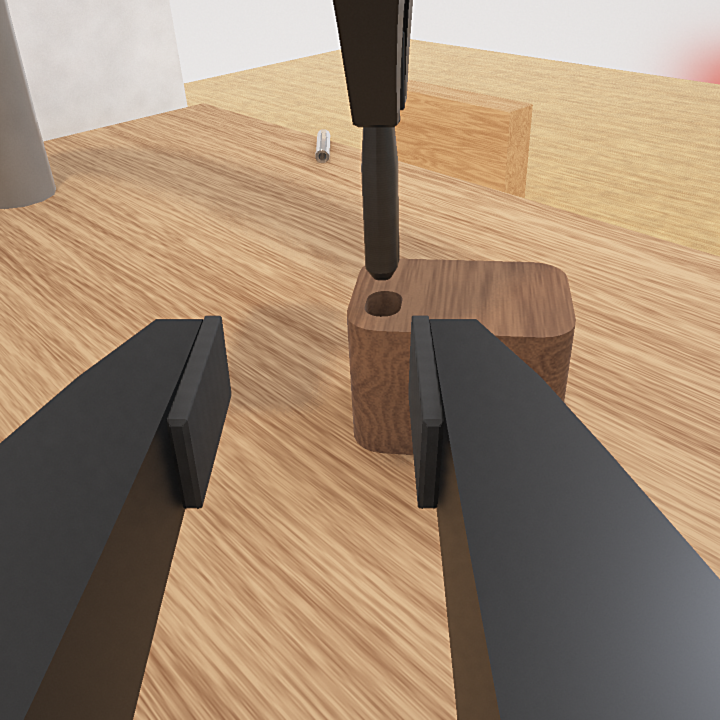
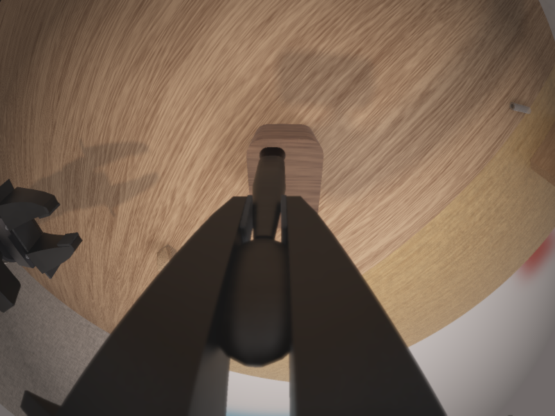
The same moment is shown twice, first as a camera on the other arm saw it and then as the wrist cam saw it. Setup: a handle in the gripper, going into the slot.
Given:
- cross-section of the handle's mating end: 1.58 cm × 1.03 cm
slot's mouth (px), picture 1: (383, 303)
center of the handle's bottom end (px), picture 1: (382, 273)
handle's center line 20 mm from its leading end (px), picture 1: (381, 214)
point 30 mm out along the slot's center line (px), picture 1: (381, 217)
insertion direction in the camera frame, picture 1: [0.04, 0.83, 0.56]
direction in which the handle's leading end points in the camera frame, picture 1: [0.04, 0.83, 0.56]
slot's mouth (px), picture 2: (272, 155)
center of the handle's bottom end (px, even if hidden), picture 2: (271, 161)
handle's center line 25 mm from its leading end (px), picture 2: (269, 179)
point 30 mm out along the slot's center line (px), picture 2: (270, 174)
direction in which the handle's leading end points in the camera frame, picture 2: [0.00, -0.56, 0.83]
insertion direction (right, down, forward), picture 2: [0.00, -0.56, 0.83]
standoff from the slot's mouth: 10.8 mm
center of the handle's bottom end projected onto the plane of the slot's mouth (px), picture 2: (272, 155)
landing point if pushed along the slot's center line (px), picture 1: (383, 303)
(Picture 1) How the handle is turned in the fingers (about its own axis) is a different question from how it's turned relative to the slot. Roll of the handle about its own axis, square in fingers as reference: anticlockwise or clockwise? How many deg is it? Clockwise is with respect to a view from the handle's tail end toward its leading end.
0°
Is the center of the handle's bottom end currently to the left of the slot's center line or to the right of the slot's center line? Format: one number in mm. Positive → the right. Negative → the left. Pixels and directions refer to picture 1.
0.0
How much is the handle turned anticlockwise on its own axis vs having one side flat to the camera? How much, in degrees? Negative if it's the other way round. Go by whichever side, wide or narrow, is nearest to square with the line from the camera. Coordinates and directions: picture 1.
-8
